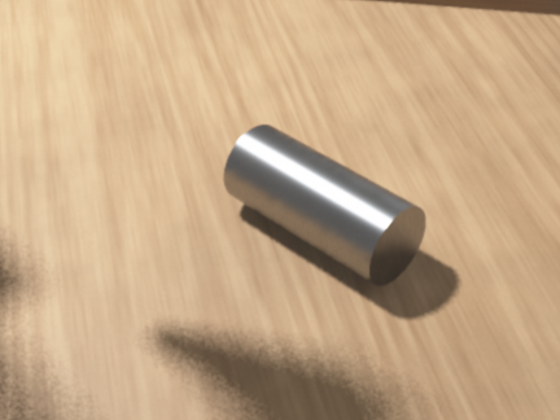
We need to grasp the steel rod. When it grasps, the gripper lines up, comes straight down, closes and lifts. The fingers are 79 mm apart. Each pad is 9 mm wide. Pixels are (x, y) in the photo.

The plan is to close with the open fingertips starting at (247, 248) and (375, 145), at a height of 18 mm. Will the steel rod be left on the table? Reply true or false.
false
